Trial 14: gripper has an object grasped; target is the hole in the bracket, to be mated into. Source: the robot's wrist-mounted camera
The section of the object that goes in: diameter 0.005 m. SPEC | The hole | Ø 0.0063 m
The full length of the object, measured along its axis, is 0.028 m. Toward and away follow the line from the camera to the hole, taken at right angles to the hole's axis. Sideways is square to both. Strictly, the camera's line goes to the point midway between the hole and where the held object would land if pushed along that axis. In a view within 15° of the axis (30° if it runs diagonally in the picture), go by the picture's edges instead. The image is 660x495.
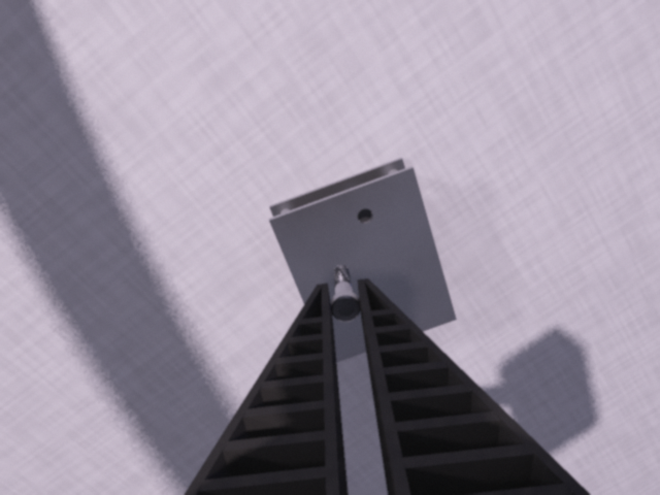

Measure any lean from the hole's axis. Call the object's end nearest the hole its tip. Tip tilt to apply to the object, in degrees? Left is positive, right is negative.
+3°

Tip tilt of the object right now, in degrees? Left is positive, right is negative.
-3°

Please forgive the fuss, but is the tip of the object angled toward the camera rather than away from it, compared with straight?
No

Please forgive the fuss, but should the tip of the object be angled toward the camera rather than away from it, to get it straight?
Yes

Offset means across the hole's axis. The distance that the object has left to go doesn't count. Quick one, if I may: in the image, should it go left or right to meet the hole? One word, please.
right

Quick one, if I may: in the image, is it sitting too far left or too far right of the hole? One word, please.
left

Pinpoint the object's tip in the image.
[341, 271]

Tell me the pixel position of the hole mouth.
[365, 216]

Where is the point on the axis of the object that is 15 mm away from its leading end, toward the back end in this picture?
[343, 290]

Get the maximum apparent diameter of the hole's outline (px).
16

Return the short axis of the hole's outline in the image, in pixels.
15

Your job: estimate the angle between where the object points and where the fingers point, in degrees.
12

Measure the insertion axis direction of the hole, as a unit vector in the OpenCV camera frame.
[-0.11, -0.36, 0.93]

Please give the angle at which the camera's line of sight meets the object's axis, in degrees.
21

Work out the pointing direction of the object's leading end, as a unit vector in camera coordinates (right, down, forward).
[-0.02, -0.30, 0.95]

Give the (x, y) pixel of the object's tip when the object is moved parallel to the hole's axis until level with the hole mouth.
[328, 229]
